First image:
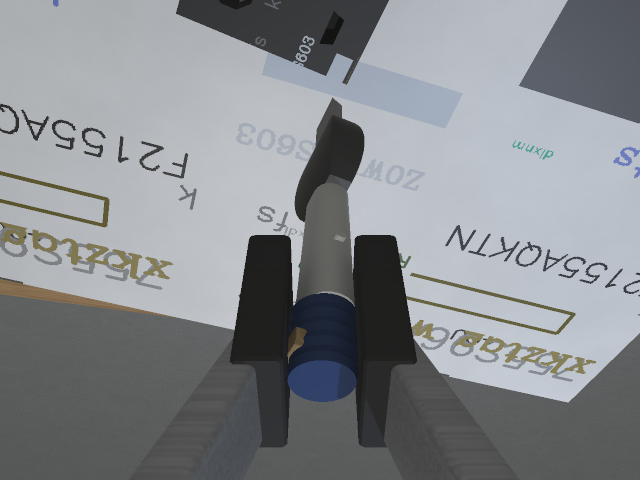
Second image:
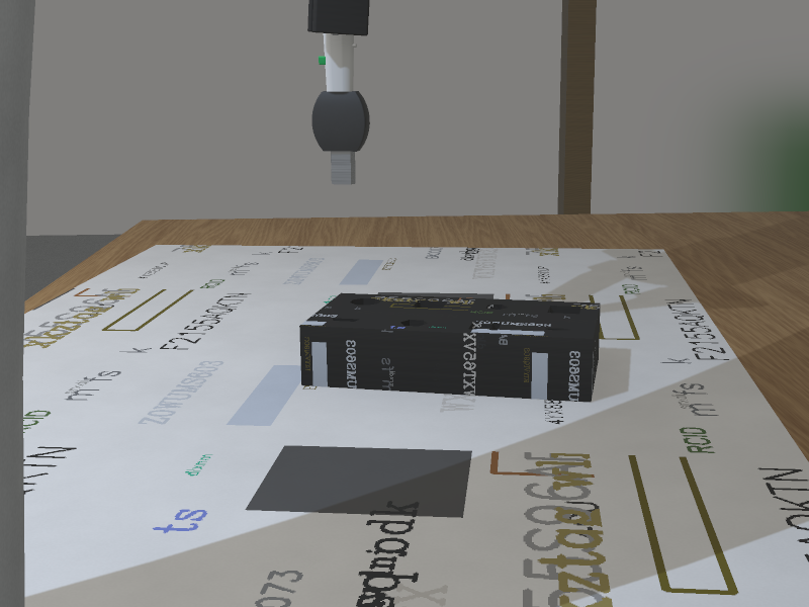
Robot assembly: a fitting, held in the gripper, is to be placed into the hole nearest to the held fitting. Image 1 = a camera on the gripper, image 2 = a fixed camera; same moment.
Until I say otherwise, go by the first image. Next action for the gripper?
It's lined up and straight, so guide it straight in.
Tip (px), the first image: [329, 115]
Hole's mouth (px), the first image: [332, 30]
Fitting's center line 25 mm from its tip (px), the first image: [328, 165]
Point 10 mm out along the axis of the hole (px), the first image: [332, 41]
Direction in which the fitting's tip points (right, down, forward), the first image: [0.03, -0.66, 0.75]
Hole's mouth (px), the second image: [344, 319]
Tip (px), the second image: [342, 184]
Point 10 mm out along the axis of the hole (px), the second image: [344, 298]
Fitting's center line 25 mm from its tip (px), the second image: [341, 126]
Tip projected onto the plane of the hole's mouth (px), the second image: [345, 319]
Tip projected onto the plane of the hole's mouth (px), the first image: [332, 29]
